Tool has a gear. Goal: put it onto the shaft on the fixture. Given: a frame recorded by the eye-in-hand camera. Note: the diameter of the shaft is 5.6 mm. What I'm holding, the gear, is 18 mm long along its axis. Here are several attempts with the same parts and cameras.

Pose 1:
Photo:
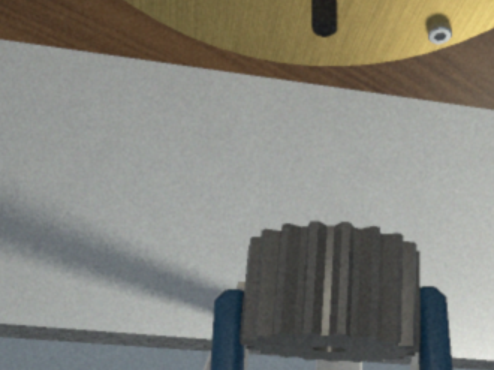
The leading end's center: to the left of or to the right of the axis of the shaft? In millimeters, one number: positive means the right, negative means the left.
1
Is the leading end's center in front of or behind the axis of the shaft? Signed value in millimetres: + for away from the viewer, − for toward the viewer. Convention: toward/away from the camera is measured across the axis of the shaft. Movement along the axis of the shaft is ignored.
0
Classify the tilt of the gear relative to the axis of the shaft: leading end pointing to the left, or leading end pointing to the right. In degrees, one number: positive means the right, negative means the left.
3.8
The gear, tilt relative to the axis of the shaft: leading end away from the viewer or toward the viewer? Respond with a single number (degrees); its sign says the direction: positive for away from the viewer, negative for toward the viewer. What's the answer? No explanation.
-3.8
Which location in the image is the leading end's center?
(334, 251)
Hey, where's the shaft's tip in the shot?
(324, 30)
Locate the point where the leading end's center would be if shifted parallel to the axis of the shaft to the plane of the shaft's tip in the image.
(330, 29)
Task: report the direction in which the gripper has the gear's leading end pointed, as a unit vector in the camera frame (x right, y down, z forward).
[0.05, -0.95, 0.30]

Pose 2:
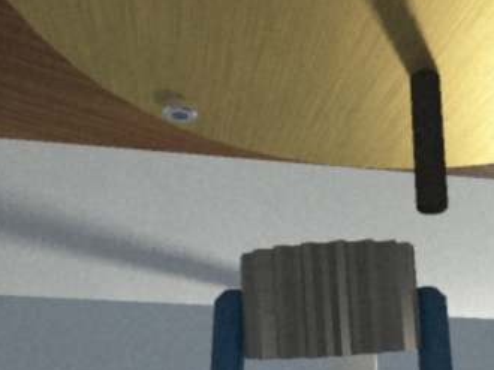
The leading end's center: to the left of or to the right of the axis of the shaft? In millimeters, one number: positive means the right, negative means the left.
-19
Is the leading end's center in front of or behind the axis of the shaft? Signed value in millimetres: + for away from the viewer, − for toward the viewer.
5
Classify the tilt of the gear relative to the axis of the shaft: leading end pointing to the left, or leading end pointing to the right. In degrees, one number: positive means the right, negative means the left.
-2.1
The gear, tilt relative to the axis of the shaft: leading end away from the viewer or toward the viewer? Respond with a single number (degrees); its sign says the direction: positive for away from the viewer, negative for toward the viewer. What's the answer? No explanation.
-8.3
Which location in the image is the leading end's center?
(326, 251)
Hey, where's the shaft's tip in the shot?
(432, 211)
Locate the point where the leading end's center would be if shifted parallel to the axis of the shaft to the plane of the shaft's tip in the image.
(326, 223)
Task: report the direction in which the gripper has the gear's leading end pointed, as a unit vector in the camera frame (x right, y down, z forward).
[-0.06, -0.99, 0.10]

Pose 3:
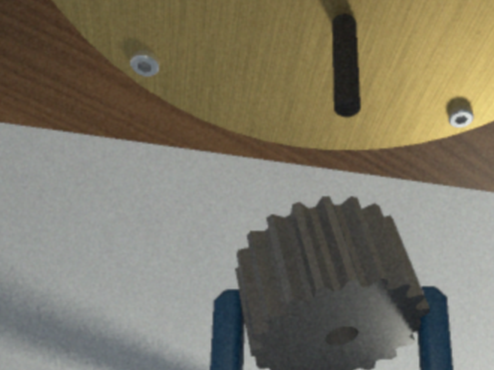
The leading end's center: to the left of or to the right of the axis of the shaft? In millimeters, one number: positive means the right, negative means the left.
-6
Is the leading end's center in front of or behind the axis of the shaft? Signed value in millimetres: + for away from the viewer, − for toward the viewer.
6
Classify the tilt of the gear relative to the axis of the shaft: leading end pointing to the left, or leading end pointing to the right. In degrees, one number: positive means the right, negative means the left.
-13.0
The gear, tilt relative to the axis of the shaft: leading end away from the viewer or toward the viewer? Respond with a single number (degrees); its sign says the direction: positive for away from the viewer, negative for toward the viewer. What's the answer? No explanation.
9.0
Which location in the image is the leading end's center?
(318, 255)
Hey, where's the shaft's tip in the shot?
(347, 109)
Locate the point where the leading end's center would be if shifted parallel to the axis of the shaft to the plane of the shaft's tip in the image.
(317, 130)
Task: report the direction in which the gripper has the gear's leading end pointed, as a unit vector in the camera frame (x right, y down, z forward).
[-0.23, -0.76, 0.61]

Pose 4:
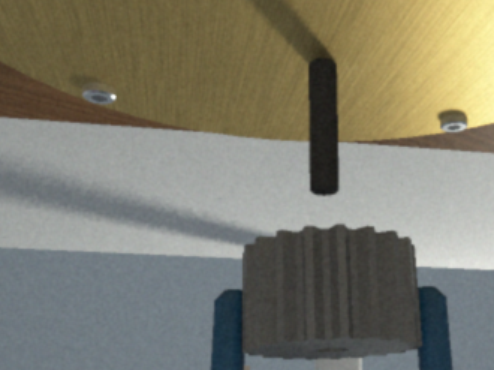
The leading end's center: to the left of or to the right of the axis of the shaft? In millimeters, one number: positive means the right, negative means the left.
1
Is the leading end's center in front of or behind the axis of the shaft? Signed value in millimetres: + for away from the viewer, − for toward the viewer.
-1
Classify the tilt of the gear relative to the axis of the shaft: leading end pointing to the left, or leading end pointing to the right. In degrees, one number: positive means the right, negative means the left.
-1.0
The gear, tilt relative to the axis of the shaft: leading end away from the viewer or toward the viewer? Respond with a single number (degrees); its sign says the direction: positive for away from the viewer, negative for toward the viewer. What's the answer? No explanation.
6.2
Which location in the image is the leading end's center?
(328, 251)
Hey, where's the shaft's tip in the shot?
(324, 192)
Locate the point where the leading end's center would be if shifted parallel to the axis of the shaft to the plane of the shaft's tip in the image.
(327, 191)
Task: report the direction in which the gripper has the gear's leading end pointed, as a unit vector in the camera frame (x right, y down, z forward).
[-0.03, -0.96, 0.26]

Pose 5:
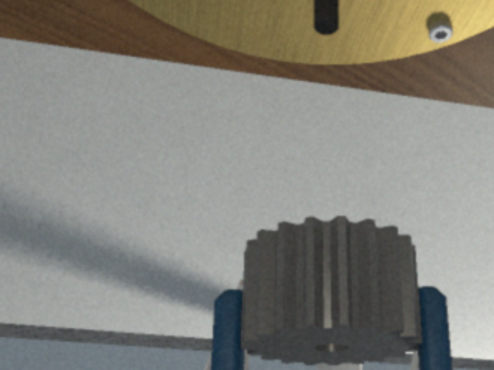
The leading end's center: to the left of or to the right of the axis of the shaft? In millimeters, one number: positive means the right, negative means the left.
0
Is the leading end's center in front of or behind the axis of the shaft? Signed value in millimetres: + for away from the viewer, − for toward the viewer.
0
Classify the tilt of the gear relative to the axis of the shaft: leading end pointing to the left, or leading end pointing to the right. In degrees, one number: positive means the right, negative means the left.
0.0
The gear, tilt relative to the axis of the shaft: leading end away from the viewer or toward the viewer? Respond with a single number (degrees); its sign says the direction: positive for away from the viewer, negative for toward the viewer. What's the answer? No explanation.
0.0
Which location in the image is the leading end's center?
(329, 251)
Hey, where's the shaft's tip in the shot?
(326, 28)
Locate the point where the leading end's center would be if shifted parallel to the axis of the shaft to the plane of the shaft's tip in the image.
(326, 28)
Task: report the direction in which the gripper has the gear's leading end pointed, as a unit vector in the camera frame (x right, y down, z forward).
[-0.01, -0.93, 0.36]

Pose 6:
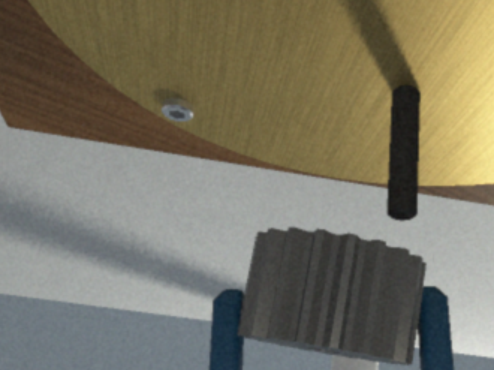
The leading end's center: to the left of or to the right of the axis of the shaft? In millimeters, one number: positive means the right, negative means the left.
-11
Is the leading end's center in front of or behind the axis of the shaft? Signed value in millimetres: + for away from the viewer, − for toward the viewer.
1
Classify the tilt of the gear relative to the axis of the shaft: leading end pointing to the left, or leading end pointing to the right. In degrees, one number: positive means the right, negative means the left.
6.2
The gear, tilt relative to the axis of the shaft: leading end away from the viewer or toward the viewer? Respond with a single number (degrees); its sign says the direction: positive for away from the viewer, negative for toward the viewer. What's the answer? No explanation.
-5.5
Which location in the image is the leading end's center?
(340, 251)
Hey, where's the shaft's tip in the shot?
(401, 216)
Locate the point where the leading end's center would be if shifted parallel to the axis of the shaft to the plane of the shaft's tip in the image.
(342, 215)
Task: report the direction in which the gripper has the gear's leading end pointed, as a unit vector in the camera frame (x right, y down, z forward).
[0.17, -0.97, 0.19]

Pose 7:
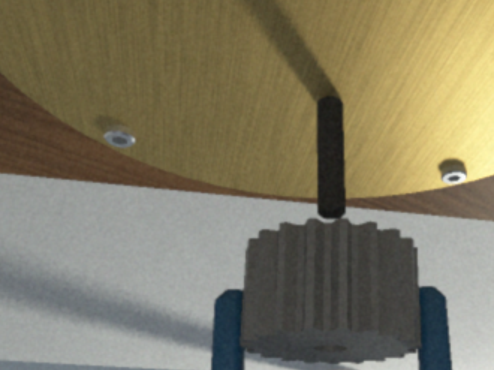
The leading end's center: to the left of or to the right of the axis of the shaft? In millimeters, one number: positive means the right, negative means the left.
0
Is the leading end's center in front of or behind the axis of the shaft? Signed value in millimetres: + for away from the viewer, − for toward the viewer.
-3
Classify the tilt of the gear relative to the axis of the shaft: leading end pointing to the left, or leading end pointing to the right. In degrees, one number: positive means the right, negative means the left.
1.5
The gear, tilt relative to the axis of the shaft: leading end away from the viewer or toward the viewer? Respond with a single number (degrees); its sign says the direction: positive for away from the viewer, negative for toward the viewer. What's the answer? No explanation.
-1.4
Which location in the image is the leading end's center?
(331, 251)
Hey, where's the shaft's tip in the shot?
(331, 214)
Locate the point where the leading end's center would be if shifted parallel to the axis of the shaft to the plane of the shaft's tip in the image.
(330, 207)
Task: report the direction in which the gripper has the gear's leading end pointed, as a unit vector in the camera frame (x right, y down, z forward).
[0.01, -0.94, 0.34]

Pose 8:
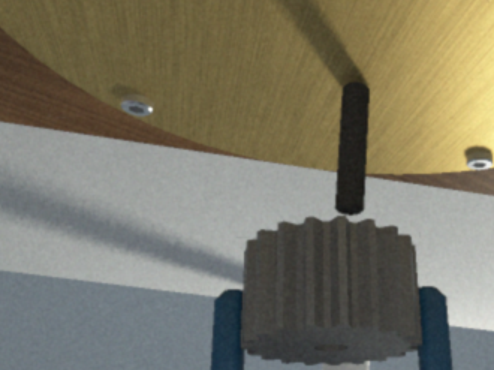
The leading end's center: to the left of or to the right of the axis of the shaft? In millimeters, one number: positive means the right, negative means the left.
-3
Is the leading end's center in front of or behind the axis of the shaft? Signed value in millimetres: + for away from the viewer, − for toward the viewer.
-1
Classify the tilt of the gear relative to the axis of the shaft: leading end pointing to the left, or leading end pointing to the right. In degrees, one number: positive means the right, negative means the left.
-4.2
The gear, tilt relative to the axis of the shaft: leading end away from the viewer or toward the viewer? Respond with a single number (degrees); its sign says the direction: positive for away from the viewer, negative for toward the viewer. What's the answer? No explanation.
7.1
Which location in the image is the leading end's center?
(329, 251)
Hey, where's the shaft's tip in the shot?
(349, 211)
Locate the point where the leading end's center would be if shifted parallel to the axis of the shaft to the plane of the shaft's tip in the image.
(332, 208)
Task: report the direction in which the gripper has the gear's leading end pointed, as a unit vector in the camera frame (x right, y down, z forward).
[-0.01, -0.93, 0.36]
